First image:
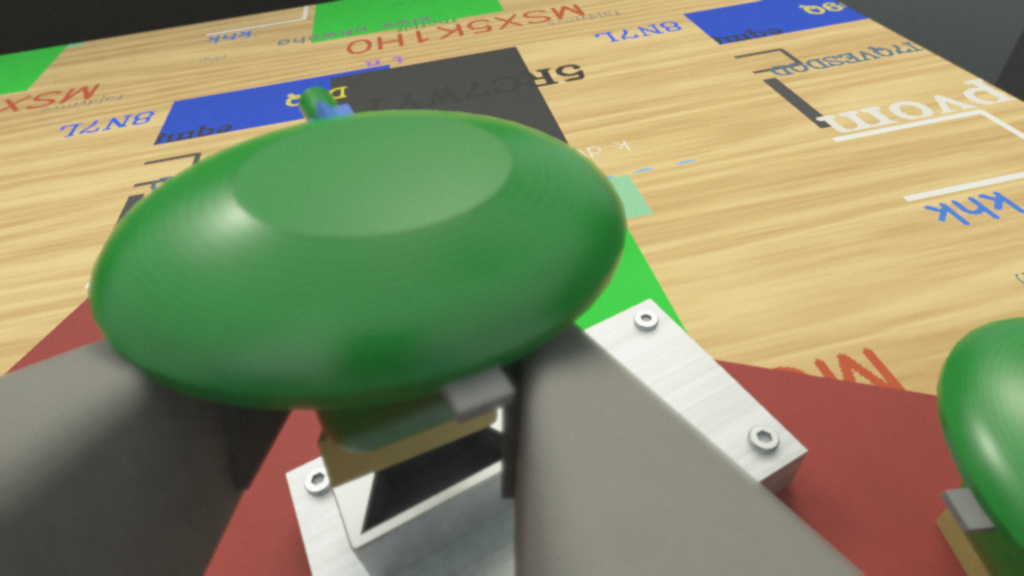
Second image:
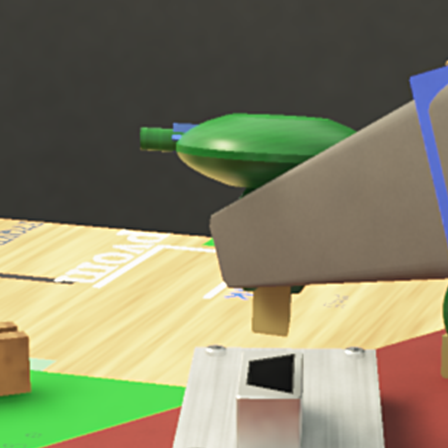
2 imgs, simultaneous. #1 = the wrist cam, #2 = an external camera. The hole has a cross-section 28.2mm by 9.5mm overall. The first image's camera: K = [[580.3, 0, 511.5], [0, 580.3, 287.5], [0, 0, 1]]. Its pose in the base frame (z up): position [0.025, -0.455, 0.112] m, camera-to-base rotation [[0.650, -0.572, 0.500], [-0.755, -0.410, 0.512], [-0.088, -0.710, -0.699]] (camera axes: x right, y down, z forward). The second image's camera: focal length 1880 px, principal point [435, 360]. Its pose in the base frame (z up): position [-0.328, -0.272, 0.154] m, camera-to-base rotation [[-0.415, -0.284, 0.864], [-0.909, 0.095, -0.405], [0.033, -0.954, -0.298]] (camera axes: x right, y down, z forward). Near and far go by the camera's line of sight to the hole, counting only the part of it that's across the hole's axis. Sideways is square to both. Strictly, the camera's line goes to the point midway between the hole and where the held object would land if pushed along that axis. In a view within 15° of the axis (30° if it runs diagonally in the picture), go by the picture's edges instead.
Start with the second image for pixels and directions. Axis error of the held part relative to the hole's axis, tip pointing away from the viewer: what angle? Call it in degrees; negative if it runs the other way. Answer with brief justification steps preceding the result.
If it were straight, the held part would be seen about 74° from end-on
It's seen about 82° from end-on
Its top leans 82 - 74 = 8° away from the viewer, so its tip points toward the viewer
=> -8
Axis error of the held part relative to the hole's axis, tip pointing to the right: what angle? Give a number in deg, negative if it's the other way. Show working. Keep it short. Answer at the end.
Tip at [271, 328]
30 mm back along its center line: [276, 191]
If it were straight, that would be at [272, 194]
The difference has a component of 4.7 px to the right
At about 4.64 px/mm, that's 4.7 / 4.64 = 1.0 mm
Its top leans asin(1.0 / 30) = 2° that way, so its tip points to the left
=> -2
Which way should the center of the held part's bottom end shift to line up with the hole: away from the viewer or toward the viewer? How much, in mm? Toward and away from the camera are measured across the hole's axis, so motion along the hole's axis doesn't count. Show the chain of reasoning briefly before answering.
The second image: tip at [271, 328], hole at [270, 372]
The first image: tip at [409, 434], hole at [436, 463]
Let g be the gap along the axis, d the offset away from the second image's camera, and s the offset to the right in the second image
s ≈ 0.0 mm
In the second image it looks 9.7 mm out along the axis: 0.95 g + 0.31 d = 9.7
In the first image it looks -2.3 mm across the axis (right is positive): 0.99 d + 0.11 s = -2.3
Solving: g = 11.0 mm, d = -2.3 mm
=> away, 2.3 mm
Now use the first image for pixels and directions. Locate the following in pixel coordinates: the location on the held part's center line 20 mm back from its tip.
[399, 345]
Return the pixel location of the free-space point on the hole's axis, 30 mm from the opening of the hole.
[394, 347]
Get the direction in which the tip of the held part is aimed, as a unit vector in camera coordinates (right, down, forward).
[-0.06, 0.74, 0.67]
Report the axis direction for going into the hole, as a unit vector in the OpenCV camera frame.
[0.09, 0.71, 0.70]
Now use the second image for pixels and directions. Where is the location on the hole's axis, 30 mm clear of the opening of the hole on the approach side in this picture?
[271, 241]
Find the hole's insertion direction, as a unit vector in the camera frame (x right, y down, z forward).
[-0.03, 0.95, 0.30]
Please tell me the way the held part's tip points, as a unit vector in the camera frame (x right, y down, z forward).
[-0.05, 0.99, 0.15]
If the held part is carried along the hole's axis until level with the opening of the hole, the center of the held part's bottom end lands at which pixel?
[270, 376]
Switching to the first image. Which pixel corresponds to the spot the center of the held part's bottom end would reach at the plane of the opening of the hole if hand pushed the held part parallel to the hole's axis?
[423, 469]
